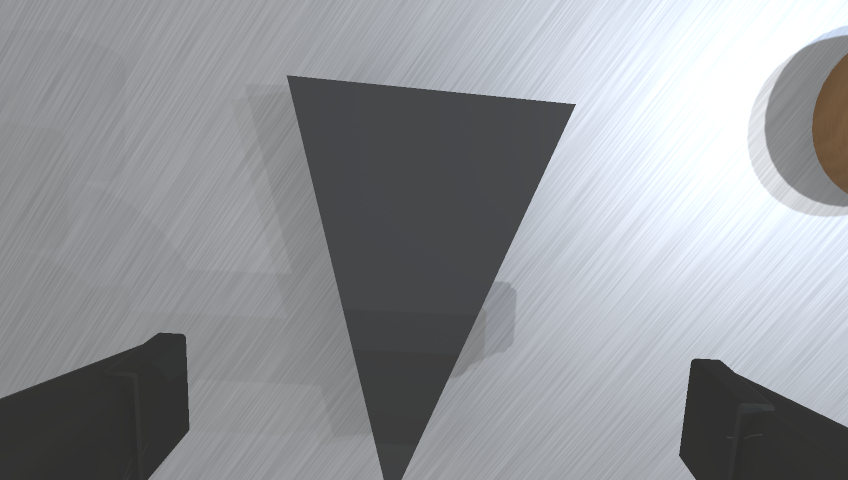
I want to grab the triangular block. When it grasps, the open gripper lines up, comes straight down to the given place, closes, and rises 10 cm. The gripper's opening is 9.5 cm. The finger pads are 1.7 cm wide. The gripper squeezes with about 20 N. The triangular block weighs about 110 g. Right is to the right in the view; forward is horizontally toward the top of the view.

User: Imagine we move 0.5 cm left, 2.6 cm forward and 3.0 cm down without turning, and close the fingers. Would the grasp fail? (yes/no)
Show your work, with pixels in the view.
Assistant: Open fingertips: (212, 224) and (619, 242)
Their height above the table: 3.3 cm
Way in: clear.
The fingers overlap it by 0.5 cm from their tips.
Width at the pads: 4.7 cm
Once gripped, the pads press on it about 15° from head-on.
Weight: about 110 g
Center of mass: (419, 227), 0.1 cm horizontally from the middle of where it's gripped
The pads can hold that.
Answer: no

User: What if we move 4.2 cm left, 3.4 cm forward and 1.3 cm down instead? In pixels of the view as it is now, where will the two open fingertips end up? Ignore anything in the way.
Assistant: (0, 199) and (459, 218)
